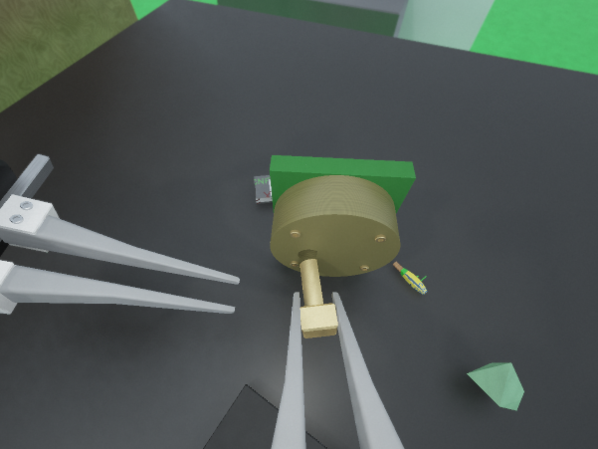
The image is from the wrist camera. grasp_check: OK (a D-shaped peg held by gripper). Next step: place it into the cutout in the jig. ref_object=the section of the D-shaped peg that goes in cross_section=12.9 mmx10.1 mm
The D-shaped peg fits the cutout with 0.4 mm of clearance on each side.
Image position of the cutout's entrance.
(309, 255)
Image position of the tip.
(310, 264)
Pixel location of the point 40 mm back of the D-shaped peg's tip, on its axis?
(320, 333)
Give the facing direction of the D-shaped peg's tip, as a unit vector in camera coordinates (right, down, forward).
[-0.09, -0.85, 0.52]
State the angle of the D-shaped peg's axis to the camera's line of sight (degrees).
64°
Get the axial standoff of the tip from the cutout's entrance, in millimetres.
3 mm
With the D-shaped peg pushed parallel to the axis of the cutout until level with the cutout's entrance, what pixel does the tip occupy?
(310, 258)
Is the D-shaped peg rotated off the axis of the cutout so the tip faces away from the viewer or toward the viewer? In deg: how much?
0°
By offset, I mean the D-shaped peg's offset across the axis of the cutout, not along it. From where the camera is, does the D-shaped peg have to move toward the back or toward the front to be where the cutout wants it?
front
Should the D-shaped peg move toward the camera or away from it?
toward
